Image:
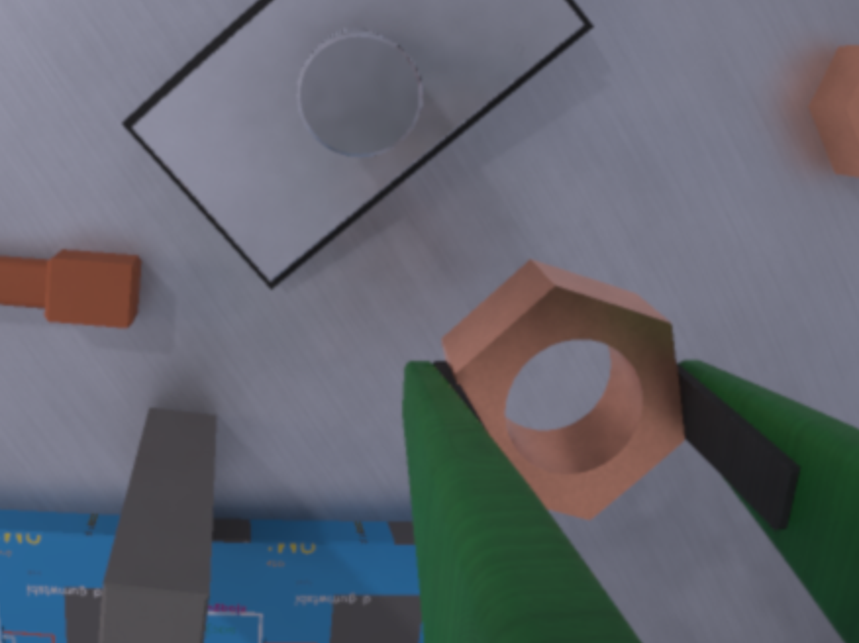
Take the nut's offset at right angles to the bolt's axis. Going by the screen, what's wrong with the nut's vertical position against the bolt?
It's low

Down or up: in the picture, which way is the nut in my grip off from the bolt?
down

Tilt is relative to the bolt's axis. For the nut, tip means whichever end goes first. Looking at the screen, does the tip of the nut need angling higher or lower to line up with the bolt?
Higher

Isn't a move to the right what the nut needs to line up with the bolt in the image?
No

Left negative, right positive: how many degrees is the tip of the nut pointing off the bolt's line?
-2°

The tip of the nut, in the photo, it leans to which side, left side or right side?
left
